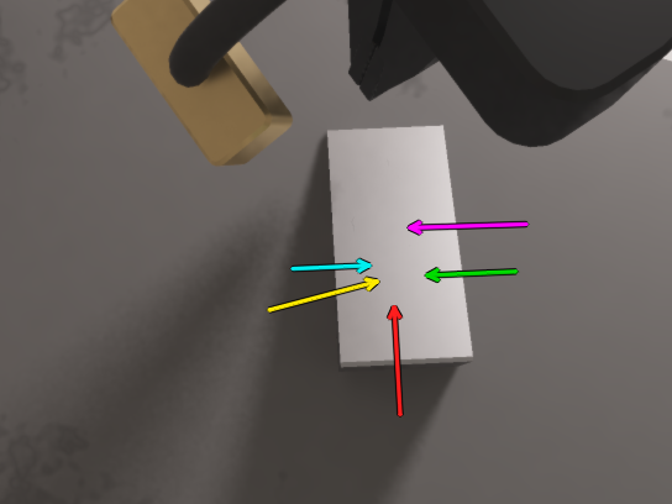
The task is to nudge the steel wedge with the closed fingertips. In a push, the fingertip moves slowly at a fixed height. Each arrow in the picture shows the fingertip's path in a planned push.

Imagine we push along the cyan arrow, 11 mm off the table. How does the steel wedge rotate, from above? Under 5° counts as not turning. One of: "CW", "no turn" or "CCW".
CW
